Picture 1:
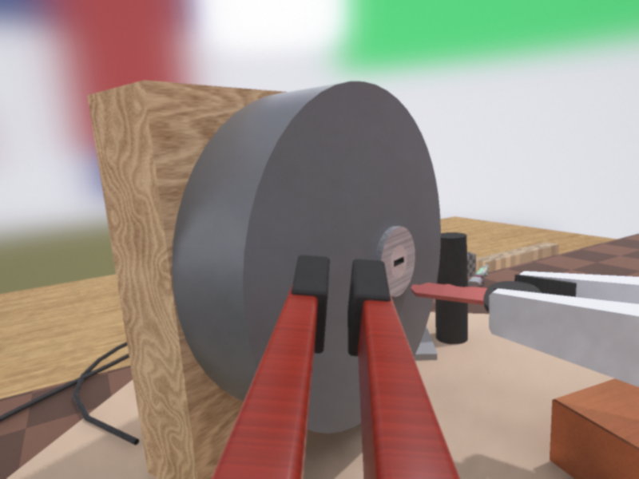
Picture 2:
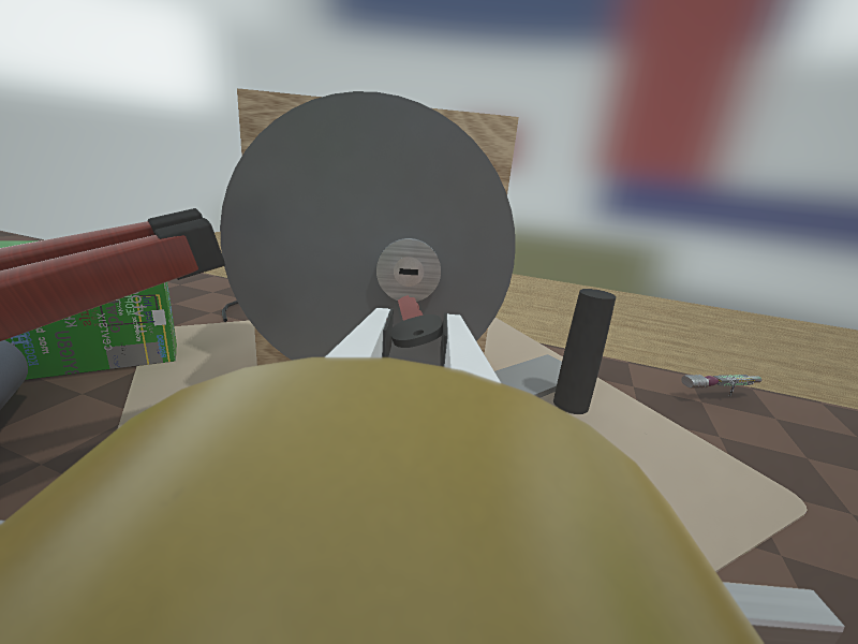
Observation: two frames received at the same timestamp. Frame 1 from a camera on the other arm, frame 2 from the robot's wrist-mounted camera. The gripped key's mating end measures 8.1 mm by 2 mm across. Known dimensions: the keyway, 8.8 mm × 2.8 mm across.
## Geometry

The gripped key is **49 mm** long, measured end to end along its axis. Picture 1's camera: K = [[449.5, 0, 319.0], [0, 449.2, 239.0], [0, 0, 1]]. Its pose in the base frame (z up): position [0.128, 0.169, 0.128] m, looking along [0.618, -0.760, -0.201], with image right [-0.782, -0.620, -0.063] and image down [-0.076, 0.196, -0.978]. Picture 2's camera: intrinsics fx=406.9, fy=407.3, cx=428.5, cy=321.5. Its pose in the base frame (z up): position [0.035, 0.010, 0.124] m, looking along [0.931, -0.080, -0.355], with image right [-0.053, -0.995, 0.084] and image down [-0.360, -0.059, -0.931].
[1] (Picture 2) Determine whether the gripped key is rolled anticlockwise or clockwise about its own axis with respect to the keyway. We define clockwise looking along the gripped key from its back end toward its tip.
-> anticlockwise
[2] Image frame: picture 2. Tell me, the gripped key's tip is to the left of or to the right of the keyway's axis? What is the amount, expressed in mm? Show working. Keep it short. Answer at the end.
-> Tip at (406, 297), keyway at (408, 271)
Gap along the axis ≈ 6.1 mm
Pushed straight in, it lands at (406, 293)
Its miss has a component of 2.9 px to the left
Scale that way ≈ 2.15 px/mm
Offset = 2.9 / 2.15 = 1.3 mm
So: 1.3 mm left
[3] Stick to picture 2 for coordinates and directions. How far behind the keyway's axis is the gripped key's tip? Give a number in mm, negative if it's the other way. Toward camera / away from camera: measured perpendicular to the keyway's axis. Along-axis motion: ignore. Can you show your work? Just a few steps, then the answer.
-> Picture 2: tip at (406, 297), keyway at (408, 271)
Picture 1: tip at (412, 288), keyway at (398, 261)
Let g be the gap along the axis, d the offset away from picture 2's camera, and s the offset to the right in picture 2
s ≈ -1.3 mm
In picture 2 it looks 11.7 mm out along the axis: 0.24 g + 0.97 d + 0.01 s = 11.7
In picture 1 it looks 6.7 mm out along the axis: 0.88 g + 0.17 d + 0.44 s = 6.7
Solving: g = 6.2 mm, d = 10.5 mm
So: +10.5
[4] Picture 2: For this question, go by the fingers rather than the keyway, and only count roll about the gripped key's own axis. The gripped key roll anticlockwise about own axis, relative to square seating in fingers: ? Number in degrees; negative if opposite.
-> +18
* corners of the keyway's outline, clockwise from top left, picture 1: (393, 260), (403, 256), (403, 262), (393, 267)
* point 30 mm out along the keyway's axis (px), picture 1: (468, 270)
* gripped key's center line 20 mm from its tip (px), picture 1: (460, 293)
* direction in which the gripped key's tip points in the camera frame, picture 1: [-0.84, -0.05, 0.54]
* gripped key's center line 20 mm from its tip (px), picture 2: (411, 312)
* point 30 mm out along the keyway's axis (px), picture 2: (409, 290)
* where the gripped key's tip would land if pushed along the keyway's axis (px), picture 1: (399, 286)
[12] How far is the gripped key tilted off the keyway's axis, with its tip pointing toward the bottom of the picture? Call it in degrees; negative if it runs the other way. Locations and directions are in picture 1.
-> +2
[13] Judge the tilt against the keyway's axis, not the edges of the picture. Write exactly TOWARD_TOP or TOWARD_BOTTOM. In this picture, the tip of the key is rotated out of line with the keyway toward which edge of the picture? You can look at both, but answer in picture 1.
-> TOWARD_BOTTOM
